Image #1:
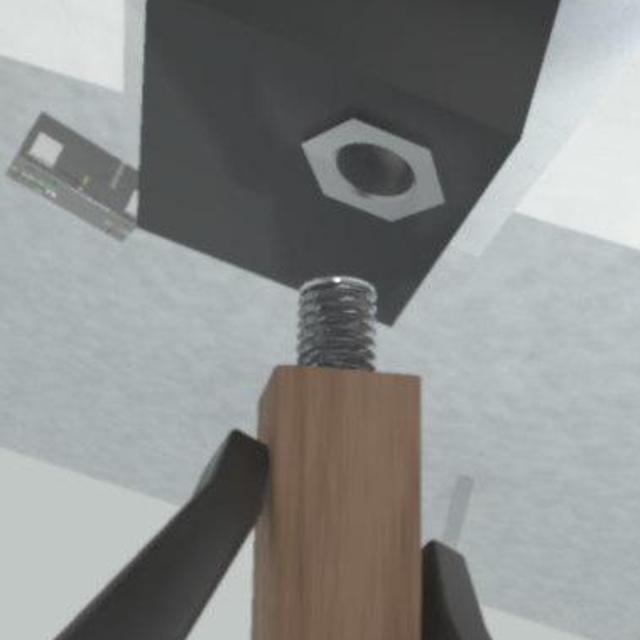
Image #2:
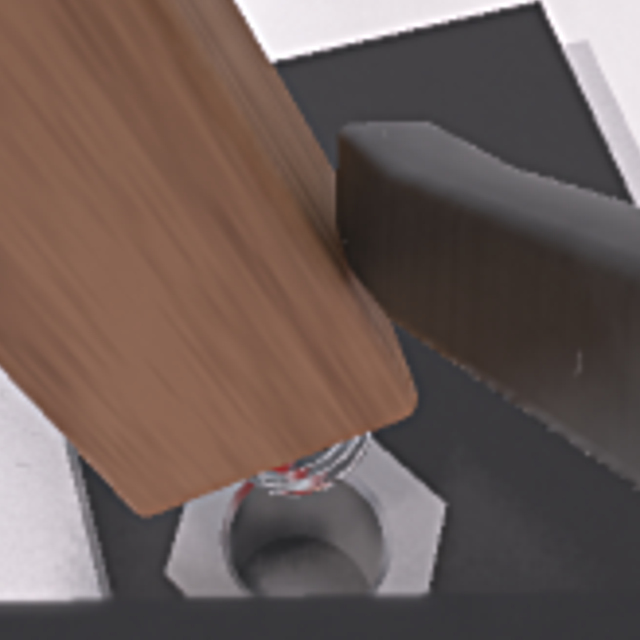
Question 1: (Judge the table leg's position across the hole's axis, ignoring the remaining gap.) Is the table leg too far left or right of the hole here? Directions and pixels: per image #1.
right

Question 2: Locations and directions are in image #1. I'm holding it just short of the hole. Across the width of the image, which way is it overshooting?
To the right.

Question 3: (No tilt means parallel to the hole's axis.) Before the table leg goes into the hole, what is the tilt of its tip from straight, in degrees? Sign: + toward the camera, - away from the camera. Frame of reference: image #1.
+4°

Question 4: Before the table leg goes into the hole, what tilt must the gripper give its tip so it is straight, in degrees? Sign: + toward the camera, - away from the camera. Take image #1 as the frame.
-4°

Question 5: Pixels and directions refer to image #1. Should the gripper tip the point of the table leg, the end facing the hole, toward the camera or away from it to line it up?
Away from it

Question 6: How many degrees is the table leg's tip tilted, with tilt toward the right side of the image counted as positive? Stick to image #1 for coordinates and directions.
-17°

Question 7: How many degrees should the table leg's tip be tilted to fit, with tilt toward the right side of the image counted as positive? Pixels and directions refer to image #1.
17°

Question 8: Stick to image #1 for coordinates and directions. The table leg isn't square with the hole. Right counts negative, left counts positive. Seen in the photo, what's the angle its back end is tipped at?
-17°

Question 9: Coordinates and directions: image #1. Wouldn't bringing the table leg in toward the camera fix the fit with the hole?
Yes

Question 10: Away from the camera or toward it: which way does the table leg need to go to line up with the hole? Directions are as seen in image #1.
toward
